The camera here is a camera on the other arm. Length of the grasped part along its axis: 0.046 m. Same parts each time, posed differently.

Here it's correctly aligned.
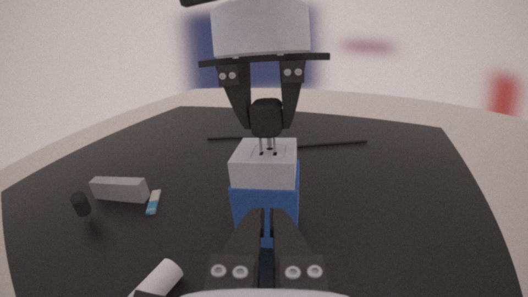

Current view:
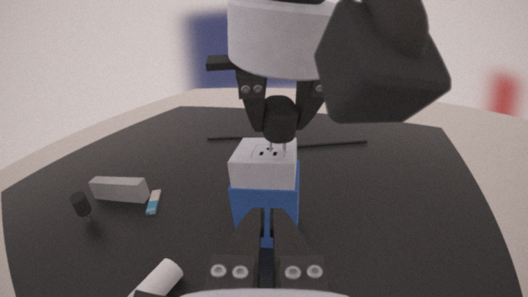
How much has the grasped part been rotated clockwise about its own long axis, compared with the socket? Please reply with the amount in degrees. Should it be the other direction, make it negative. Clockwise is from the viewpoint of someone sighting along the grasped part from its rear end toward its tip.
-16
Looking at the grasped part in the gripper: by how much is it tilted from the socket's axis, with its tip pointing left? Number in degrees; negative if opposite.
6
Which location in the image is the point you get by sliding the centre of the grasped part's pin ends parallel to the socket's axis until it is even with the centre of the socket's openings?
[276, 151]
